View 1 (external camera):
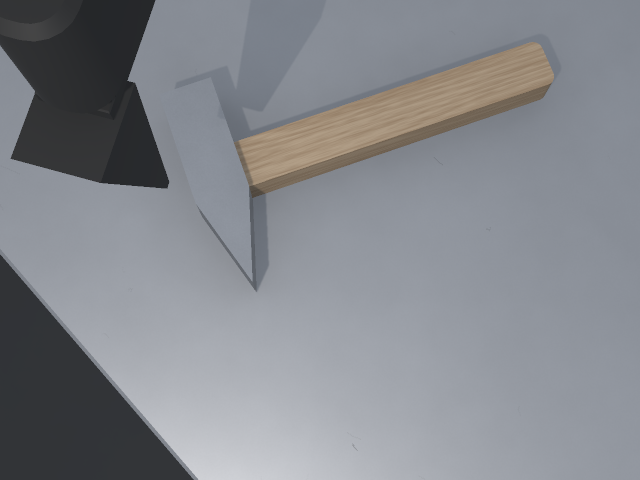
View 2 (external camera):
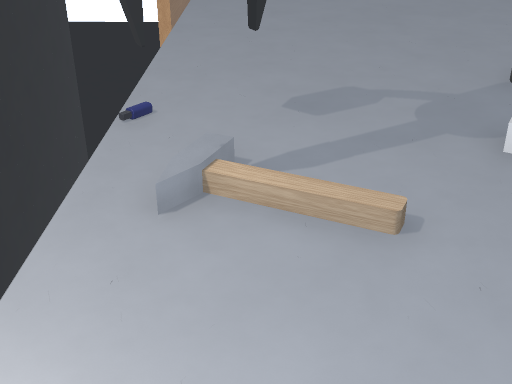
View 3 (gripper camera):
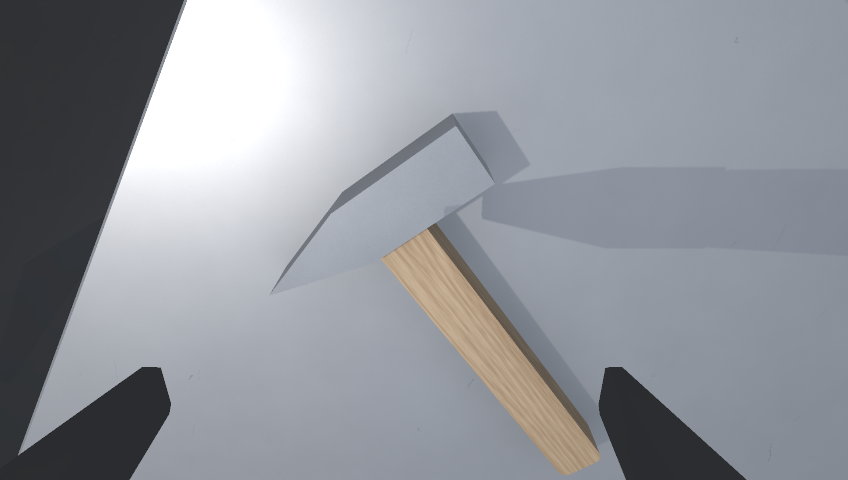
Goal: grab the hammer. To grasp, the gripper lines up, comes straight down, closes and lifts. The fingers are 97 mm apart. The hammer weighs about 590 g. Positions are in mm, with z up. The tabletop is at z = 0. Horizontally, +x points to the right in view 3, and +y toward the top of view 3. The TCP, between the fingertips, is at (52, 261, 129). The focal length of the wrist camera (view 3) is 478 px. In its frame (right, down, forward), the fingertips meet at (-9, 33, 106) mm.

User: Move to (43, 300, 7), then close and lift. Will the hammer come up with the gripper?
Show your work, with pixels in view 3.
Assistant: Open fingertips: (268, 113) and (499, 112)
Their height above the table: 7 mm
Way in: clear.
The fingers overlap it by 21 mm from their tips.
They meet a corner or a slope.
That's too steep for friction to hold.
Answer: No
